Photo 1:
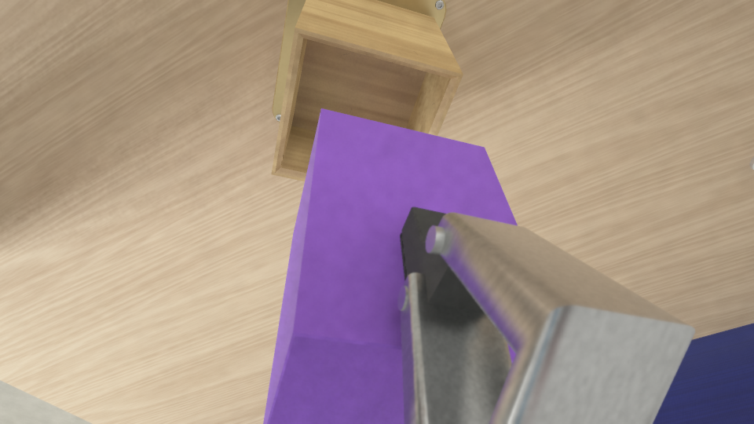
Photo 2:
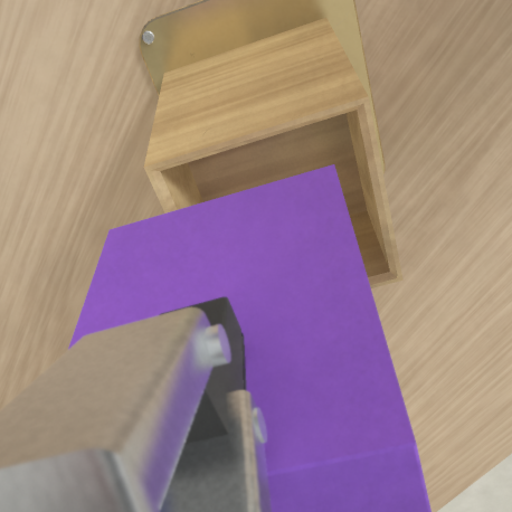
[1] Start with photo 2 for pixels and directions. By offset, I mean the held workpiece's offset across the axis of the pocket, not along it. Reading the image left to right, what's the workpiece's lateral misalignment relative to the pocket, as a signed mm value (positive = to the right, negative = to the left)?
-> -10.9 mm
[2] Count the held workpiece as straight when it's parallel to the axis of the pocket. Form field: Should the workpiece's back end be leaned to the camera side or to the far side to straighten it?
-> The back end should be leaned 2° to the far side.
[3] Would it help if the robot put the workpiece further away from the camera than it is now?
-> Yes
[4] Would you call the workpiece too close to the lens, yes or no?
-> Yes
